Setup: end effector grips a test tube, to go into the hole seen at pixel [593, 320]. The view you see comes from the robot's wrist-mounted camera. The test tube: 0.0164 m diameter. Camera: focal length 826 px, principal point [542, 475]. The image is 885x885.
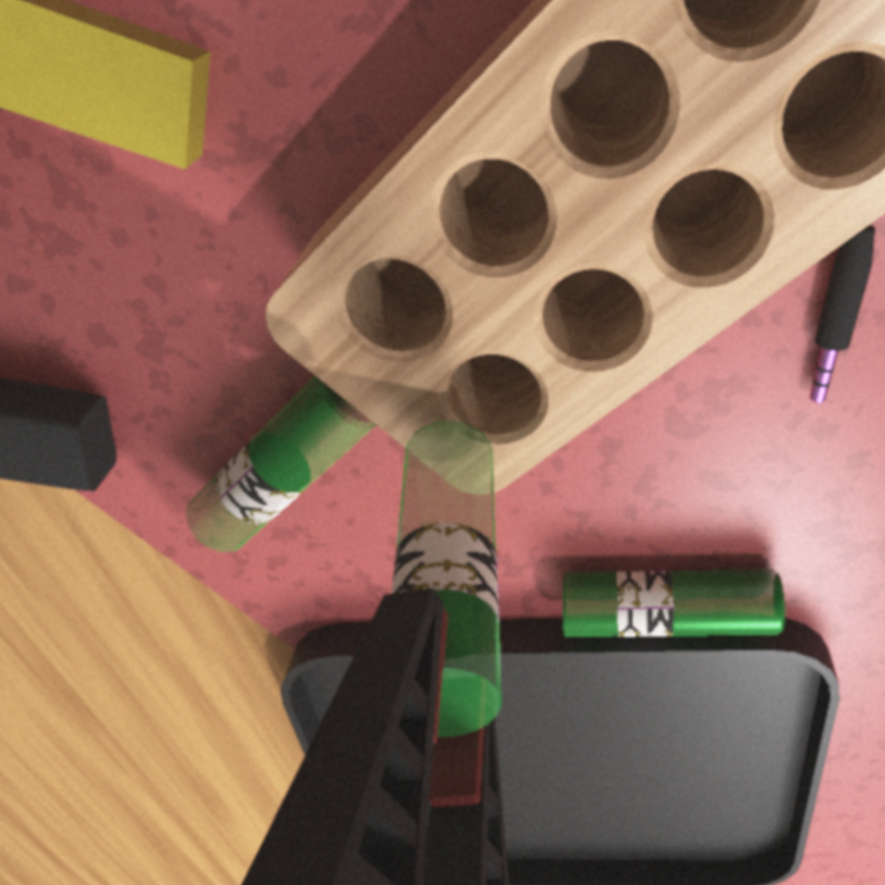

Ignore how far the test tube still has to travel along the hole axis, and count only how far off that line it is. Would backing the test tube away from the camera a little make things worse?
Yes

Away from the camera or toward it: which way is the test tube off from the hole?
away

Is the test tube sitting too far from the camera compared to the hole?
Yes

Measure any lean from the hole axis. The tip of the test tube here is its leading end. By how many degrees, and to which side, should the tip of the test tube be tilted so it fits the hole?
7° to the right

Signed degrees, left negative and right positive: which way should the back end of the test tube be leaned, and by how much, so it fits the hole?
-7°

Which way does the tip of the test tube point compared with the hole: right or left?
Left

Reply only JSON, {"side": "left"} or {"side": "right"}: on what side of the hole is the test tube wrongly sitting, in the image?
{"side": "left"}

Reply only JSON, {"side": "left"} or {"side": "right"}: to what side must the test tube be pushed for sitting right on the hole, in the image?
{"side": "right"}

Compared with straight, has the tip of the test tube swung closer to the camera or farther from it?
closer

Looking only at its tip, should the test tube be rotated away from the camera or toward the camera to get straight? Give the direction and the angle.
Away from the camera, 2°
